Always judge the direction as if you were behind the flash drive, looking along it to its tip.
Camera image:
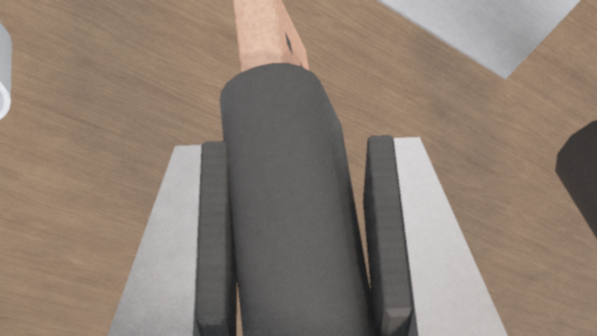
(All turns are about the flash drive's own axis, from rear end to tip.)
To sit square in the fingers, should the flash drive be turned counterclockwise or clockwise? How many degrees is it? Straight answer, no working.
clockwise, 16.4°
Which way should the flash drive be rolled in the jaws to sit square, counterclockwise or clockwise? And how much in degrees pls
clockwise, 16.4°
